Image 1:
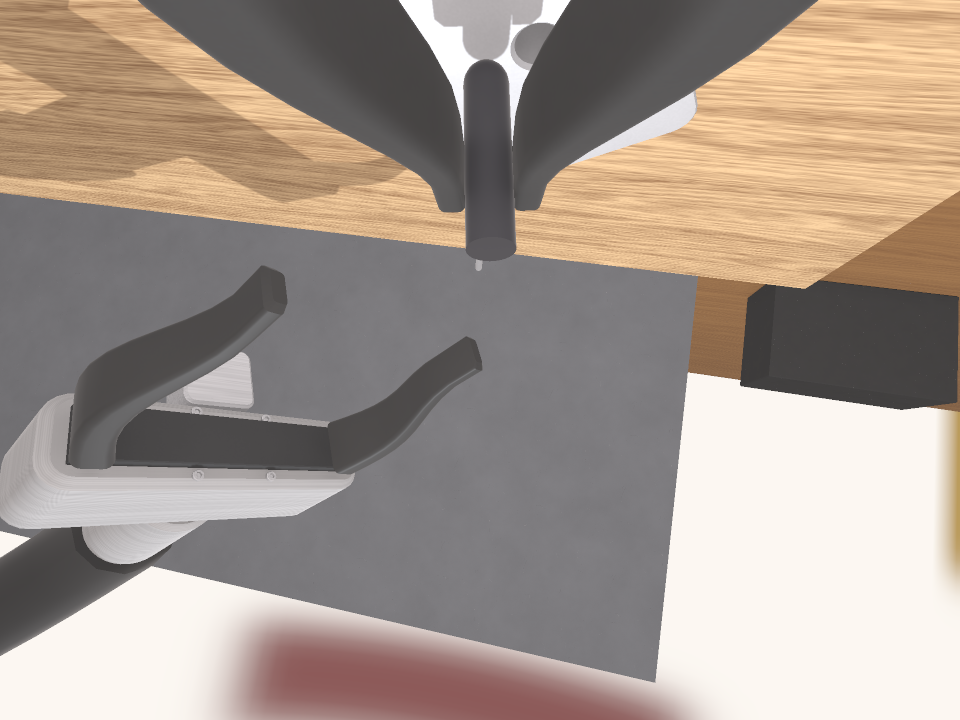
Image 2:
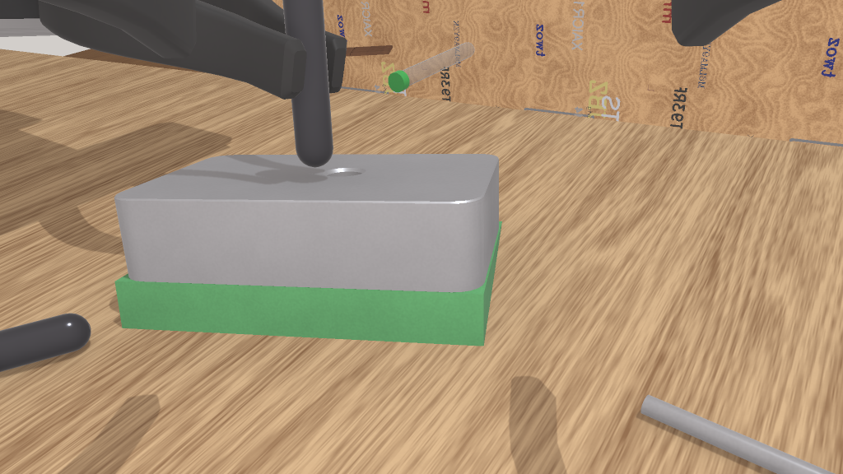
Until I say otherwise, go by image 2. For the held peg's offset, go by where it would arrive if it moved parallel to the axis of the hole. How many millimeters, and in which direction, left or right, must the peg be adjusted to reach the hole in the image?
9 mm, right
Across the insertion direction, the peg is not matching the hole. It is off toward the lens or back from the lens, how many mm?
Toward the lens, 10 mm.
